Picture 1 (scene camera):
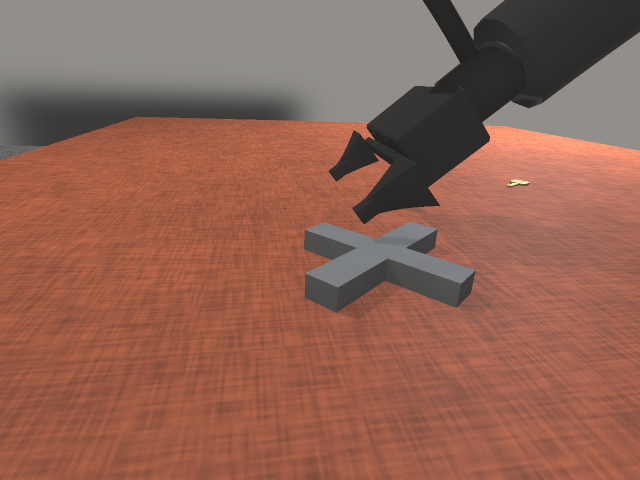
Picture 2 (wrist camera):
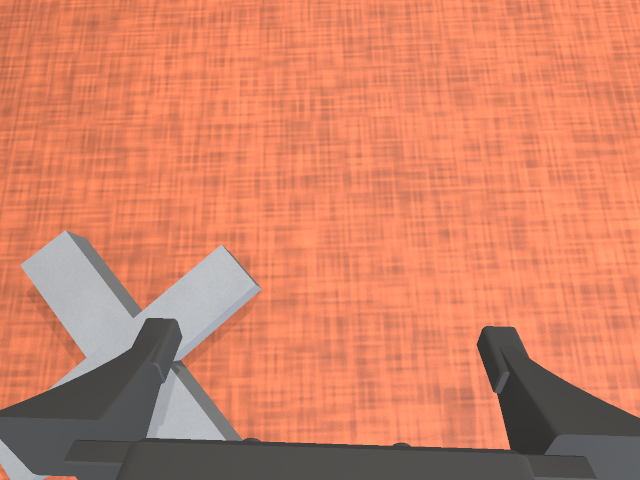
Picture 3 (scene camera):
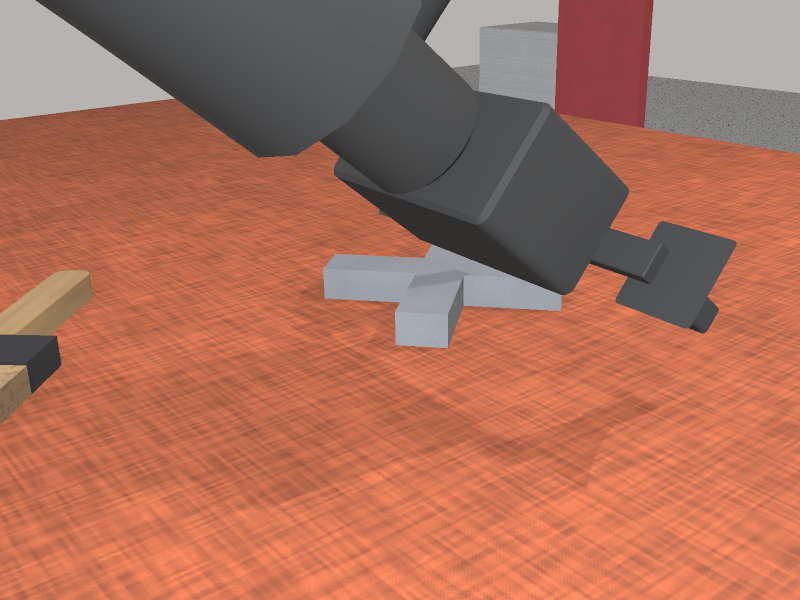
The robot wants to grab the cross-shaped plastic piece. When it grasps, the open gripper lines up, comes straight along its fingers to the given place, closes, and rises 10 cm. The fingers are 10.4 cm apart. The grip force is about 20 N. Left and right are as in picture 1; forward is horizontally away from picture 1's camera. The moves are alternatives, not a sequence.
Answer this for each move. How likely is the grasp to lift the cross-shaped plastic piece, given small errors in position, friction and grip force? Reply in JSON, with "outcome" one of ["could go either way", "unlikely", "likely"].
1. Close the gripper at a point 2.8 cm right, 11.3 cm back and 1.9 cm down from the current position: {"outcome": "unlikely"}
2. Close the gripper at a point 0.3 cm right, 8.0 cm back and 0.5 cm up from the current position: {"outcome": "unlikely"}
